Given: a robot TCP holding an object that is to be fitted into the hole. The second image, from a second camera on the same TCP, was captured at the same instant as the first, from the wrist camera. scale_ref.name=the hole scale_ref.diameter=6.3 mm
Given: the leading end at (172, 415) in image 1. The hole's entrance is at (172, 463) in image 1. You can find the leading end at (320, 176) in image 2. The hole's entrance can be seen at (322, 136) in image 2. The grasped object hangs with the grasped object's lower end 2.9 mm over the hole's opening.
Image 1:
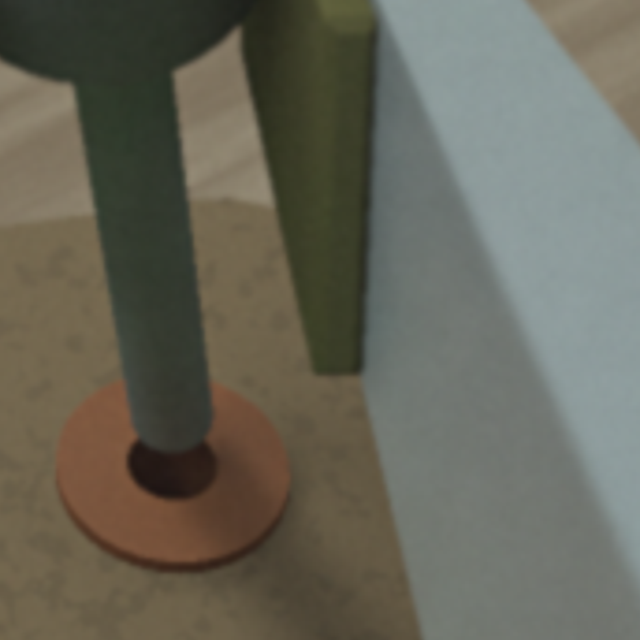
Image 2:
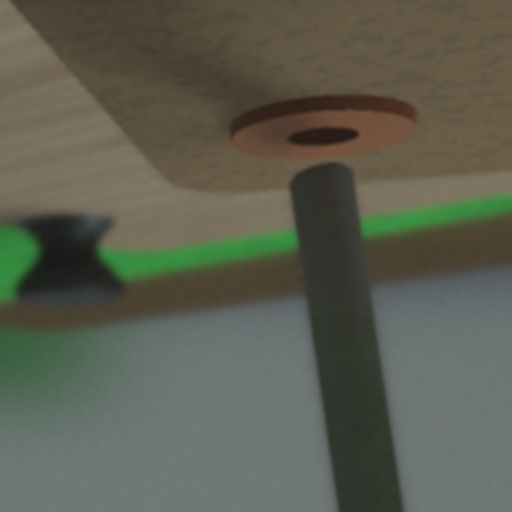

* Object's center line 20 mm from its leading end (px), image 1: (150, 264)
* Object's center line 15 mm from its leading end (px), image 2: (345, 340)
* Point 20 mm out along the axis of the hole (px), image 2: (324, 372)
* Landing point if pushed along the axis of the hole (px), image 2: (320, 142)
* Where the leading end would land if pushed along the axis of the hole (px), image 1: (170, 443)
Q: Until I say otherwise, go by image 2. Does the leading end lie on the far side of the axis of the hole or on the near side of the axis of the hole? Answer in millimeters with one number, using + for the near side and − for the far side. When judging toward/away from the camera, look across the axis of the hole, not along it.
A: -1.7
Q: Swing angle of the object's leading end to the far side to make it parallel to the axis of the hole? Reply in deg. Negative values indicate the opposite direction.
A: -12
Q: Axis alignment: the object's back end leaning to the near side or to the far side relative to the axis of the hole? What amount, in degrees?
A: Near side, 12°
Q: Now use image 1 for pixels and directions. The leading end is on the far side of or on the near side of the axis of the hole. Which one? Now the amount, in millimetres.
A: Far side, 1.7 mm
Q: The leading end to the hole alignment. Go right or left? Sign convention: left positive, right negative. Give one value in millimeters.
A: -0.2
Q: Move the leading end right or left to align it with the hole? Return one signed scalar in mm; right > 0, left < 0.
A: 0.2
